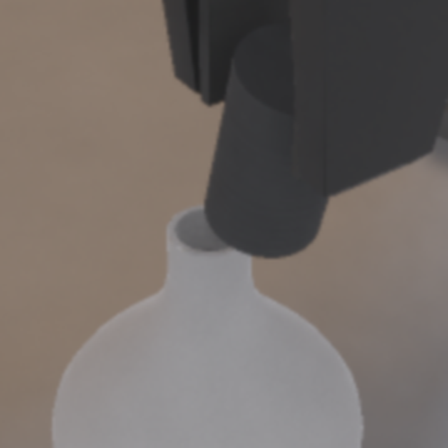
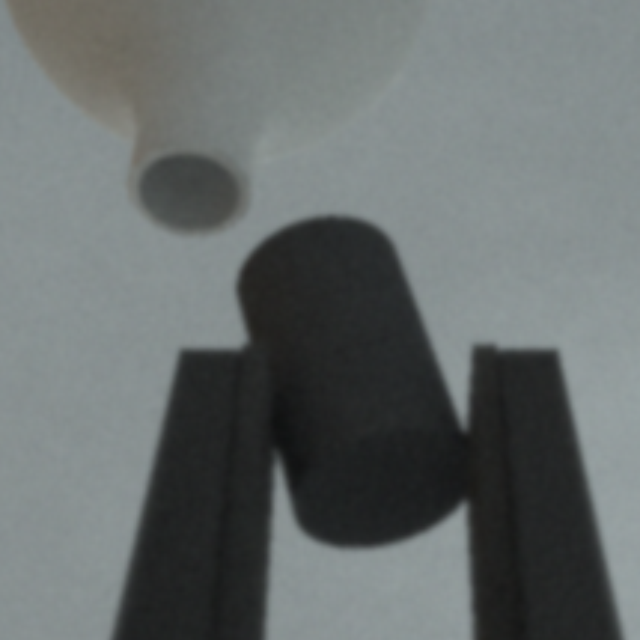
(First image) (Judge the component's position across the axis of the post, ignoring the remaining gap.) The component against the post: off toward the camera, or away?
toward the camera
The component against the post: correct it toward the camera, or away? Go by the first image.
away
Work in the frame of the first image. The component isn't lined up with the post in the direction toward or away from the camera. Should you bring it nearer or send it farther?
Farther
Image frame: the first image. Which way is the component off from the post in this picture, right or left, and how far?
Right, 8.2 mm
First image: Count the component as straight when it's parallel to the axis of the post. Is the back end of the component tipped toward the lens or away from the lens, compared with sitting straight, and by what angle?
Toward the lens, 12°
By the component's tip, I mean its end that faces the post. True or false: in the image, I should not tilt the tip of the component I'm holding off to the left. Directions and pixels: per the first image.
True
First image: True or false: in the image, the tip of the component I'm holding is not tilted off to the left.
False
